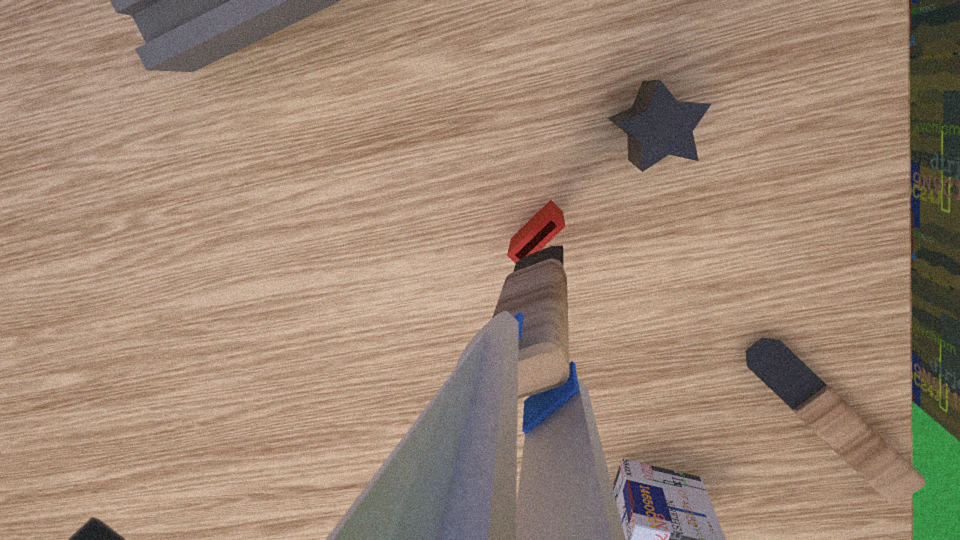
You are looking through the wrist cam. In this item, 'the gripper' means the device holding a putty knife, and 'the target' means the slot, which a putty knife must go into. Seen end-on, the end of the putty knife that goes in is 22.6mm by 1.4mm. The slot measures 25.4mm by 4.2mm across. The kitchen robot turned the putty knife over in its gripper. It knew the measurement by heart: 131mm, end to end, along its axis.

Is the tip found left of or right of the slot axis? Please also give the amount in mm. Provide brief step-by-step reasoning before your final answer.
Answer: Tip at (540, 251), slot at (535, 240)
Gap along the axis ≈ 13.9 mm
Pushed straight in, it lands at (540, 243)
Its miss has a component of 4.8 px right
Scale that way ≈ 2.03 px/mm
Offset = 4.8 / 2.03 = 2.4 mm
=> Right, 2.4 mm
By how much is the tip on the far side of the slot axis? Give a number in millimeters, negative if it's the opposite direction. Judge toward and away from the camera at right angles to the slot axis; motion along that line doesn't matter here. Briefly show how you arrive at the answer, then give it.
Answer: Tip at (540, 251), slot at (535, 240)
Gap along the axis ≈ 13.9 mm
Pushed straight in, it lands at (540, 243)
Its miss has a component of 2.3 px farther from the camera
Scale that way ≈ 1.95 px/mm
Offset = 2.3 / 1.95 = 1.2 mm
=> 1.2
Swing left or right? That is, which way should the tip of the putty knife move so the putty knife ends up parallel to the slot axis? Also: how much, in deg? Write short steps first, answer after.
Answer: Tip at (540, 251)
50 mm back along its center line: (535, 282)
If it were straight, that would be at (539, 286)
The difference has a component of 4.0 px left
At about 2.6 px/mm, that's 4.0 / 2.6 = 1.5 mm
Its back end leans asin(1.5 / 50) = 2° that way, so its tip points right
=> Left, 2 deg
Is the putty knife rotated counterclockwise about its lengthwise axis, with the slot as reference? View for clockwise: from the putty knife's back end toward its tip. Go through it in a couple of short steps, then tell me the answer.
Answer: Across its tip, its midline runs from (529, 255) to (551, 246)
Matched to the slot, that would run from (531, 259) to (548, 242)
So it's rolled about 23° clockwise
=> No
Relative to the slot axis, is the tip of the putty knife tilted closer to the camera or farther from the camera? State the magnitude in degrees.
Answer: Farther, 2 deg
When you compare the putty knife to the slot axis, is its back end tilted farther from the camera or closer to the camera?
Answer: Closer
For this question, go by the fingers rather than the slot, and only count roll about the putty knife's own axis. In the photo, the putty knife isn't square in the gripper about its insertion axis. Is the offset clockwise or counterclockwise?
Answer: Clockwise
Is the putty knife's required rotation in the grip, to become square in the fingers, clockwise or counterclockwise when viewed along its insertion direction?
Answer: Counterclockwise
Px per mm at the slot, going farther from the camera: 2.0
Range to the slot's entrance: 27.6 cm
